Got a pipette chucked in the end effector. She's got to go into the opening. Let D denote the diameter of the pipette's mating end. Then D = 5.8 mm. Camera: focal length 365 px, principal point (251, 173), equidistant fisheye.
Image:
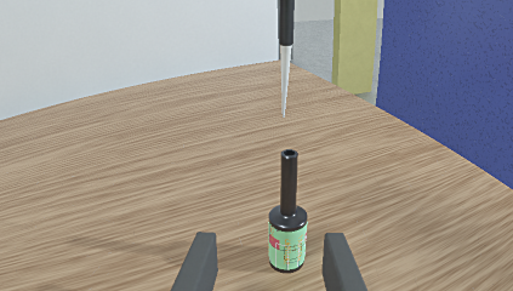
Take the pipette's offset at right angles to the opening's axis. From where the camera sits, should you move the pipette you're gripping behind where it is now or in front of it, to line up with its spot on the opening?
In front
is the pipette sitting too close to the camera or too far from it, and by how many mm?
too far from the camera, 6 mm
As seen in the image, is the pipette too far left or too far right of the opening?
Too far left
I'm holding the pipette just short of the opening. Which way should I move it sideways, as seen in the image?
Right.
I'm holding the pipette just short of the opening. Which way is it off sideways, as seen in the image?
Left.
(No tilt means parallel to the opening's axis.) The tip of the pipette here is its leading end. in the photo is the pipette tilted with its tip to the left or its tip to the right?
left
